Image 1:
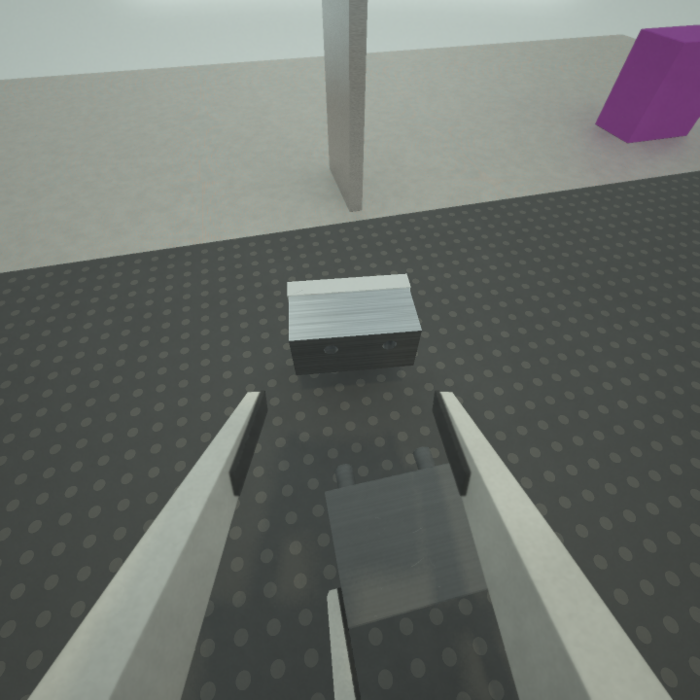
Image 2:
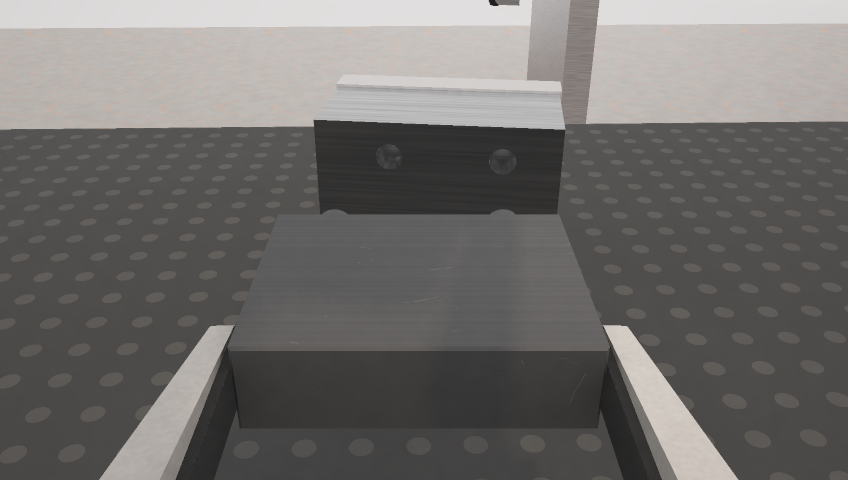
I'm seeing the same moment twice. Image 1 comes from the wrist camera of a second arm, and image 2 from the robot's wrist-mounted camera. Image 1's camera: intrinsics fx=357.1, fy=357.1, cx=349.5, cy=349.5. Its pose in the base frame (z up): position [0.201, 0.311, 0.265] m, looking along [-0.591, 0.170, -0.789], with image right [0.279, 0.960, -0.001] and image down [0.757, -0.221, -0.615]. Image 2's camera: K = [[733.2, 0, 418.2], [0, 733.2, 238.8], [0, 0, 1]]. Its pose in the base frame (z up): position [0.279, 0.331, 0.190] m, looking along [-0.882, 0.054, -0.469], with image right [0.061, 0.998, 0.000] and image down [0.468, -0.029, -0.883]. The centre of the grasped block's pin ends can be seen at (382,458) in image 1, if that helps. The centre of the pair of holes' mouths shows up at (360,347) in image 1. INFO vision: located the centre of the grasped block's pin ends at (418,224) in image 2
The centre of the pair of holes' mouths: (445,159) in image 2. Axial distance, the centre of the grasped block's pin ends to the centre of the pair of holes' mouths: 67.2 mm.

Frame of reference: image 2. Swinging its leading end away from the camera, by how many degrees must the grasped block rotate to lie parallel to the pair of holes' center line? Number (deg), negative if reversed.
-1

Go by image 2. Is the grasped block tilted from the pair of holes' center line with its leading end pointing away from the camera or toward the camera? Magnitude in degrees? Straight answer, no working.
Away, 1 degree

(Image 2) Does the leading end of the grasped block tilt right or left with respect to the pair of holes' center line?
Left

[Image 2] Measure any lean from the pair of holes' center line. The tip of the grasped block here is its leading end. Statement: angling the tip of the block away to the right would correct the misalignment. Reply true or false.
true

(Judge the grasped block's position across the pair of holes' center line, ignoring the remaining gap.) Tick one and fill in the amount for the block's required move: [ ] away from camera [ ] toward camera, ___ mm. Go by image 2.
Away from camera, 13.1 mm
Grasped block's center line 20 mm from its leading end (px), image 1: (397,510)
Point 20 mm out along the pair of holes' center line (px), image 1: (364,378)
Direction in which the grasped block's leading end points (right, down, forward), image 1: [-0.22, -0.77, 0.60]
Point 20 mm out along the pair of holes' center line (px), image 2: (438,188)
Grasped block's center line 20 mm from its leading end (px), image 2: (418,277)
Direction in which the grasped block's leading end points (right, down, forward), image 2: [0.00, -0.47, 0.88]
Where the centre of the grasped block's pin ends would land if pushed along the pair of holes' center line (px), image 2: (448,114)
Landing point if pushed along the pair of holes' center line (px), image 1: (361,331)
